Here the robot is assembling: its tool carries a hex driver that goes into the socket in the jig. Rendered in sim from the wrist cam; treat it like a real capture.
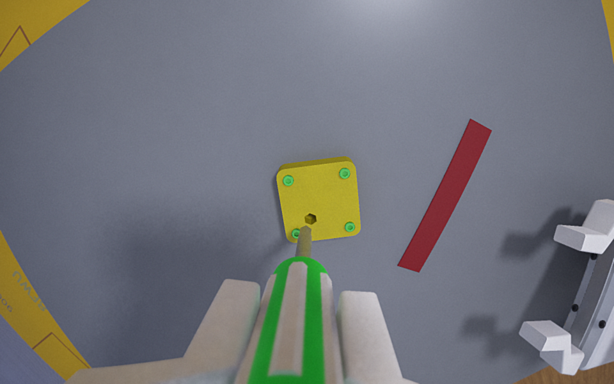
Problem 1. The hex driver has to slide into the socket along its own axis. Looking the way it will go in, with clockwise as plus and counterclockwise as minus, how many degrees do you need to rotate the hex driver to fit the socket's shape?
-13°
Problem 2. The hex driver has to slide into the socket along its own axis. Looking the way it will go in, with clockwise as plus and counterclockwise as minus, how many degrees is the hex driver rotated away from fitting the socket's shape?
+13°
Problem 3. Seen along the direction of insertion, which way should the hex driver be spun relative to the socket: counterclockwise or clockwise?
It should be spun counterclockwise.
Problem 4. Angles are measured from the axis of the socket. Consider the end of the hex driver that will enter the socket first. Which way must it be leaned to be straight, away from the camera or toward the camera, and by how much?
Toward the camera, 11°
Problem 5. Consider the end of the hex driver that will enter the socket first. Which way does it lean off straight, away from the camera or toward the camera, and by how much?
Away from the camera, 11°
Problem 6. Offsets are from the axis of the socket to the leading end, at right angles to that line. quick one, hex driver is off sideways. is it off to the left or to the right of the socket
to the left
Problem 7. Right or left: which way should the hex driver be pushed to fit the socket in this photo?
It should be pushed to the right.
